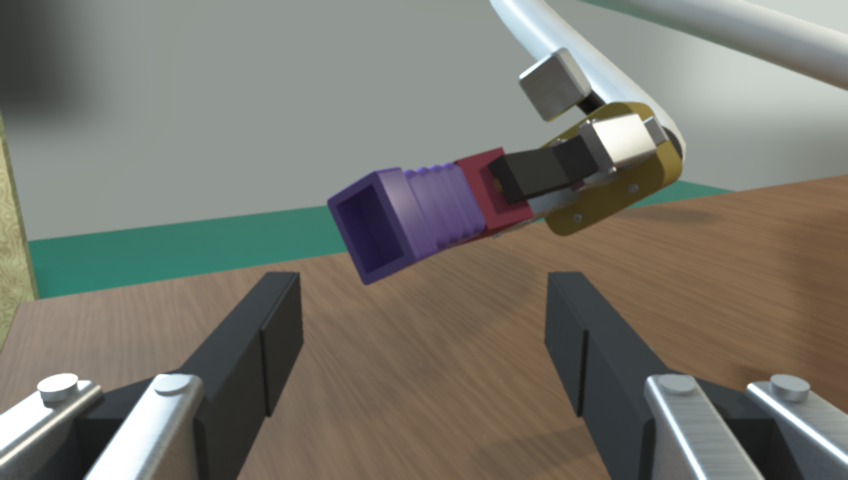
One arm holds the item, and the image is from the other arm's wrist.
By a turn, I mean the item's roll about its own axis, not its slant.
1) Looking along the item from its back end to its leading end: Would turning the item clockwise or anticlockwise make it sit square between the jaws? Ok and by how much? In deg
4.0° clockwise
